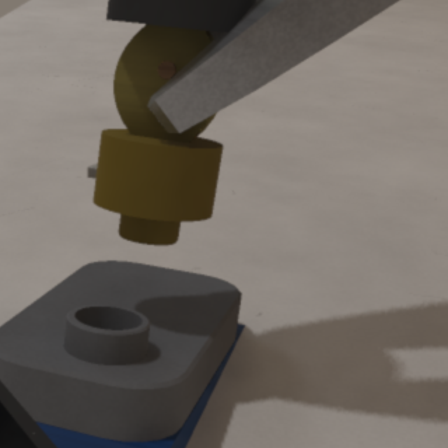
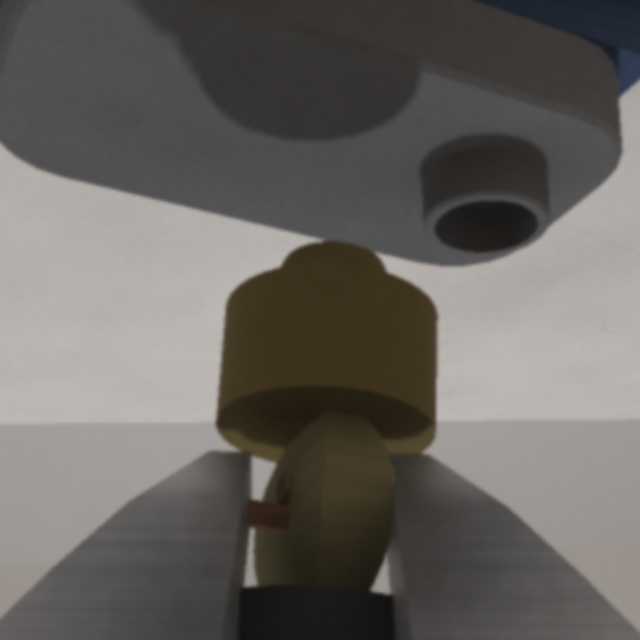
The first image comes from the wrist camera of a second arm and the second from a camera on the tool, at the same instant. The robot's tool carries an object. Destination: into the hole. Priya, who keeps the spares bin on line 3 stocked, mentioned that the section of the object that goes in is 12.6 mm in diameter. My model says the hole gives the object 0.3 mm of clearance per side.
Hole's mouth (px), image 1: (108, 317)
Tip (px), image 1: (147, 238)
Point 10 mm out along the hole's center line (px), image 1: (113, 268)
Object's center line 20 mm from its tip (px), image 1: (161, 142)
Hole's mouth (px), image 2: (486, 227)
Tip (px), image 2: (333, 267)
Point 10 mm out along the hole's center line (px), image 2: (488, 297)
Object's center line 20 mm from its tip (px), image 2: (325, 424)
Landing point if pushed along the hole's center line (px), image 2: (335, 185)
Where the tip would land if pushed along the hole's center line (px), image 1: (142, 288)

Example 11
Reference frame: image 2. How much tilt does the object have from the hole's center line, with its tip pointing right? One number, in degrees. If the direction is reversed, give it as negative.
1.7

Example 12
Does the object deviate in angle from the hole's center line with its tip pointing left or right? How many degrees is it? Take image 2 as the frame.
1.7° right

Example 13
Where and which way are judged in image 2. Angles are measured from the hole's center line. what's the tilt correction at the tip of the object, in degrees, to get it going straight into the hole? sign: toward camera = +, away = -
+2.0°

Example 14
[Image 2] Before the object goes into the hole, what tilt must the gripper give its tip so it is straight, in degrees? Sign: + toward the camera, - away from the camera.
+2.0°

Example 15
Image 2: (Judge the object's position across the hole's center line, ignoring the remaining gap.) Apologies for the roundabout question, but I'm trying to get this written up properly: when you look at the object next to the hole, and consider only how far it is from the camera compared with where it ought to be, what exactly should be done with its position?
Move it farther from the camera

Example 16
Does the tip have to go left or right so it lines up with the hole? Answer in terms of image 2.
Right
